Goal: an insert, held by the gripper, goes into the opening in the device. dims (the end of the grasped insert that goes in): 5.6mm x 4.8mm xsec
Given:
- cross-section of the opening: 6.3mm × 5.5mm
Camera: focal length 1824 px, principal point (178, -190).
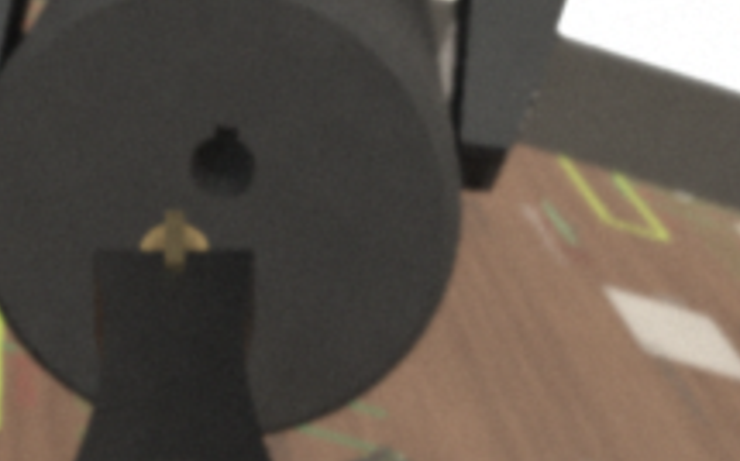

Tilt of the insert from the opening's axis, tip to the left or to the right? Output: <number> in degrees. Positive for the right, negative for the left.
-5
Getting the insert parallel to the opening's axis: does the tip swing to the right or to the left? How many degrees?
right, 5°
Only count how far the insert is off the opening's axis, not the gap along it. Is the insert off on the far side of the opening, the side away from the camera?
No
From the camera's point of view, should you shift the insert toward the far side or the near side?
The far side
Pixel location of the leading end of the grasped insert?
(174, 255)
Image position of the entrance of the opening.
(222, 167)
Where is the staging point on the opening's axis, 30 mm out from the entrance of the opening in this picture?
(192, 322)
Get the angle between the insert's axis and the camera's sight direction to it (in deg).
23°
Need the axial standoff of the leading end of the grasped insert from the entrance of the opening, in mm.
25.4 mm
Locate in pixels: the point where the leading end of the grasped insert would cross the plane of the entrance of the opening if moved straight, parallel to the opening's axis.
(203, 135)
